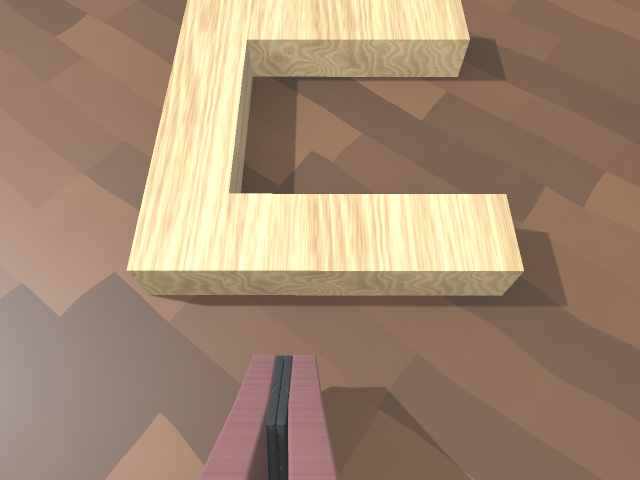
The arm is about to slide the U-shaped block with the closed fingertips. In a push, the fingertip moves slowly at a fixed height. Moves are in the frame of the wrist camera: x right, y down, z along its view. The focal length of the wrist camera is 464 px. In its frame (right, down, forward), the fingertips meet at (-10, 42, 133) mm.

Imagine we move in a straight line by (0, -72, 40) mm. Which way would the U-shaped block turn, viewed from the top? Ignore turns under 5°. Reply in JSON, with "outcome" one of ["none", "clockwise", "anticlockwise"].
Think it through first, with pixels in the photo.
The push goes from (285, 384) to (294, 158).
In the photo, it goes mostly up.
The center of mass is at (295, 126). Projected to the push's height, it's at (295, 120).
The push's line passes through the center of mass.
Pushing up, through the center of mass, slides it with almost no turn.
Answer: {"outcome": "none"}

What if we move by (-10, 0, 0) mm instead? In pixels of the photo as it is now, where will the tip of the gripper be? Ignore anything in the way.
(250, 383)

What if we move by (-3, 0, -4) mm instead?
(275, 389)

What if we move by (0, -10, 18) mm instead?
(289, 337)

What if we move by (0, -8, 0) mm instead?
(285, 357)

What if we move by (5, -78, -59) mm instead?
(288, 12)

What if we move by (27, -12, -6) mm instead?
(380, 346)
